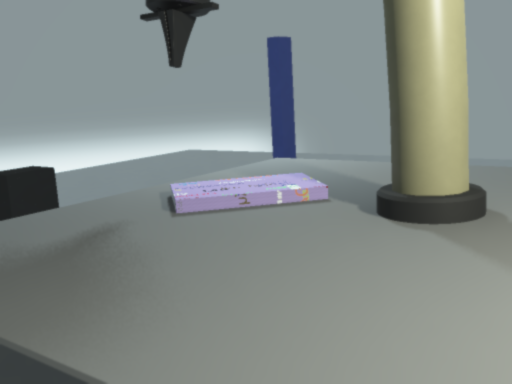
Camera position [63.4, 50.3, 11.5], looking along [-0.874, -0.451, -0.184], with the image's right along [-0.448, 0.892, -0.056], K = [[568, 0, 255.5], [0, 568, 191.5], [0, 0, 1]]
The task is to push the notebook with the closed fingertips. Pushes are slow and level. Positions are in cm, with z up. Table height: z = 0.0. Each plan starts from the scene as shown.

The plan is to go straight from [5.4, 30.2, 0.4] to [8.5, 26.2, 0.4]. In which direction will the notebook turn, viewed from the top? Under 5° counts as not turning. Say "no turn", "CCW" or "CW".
no turn

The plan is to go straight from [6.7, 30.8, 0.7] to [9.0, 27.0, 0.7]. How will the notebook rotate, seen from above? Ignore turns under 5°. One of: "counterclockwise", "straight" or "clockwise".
straight

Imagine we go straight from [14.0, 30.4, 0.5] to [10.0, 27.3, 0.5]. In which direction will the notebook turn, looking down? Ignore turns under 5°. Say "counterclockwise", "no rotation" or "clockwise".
counterclockwise

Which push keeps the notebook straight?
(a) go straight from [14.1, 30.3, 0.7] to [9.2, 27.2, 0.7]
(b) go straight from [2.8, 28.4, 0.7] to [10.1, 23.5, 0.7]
(b)

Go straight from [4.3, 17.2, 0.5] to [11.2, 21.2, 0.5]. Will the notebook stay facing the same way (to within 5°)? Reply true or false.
false

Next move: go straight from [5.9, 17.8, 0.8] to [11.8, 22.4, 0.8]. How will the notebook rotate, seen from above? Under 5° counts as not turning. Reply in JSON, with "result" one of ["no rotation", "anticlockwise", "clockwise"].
{"result": "no rotation"}
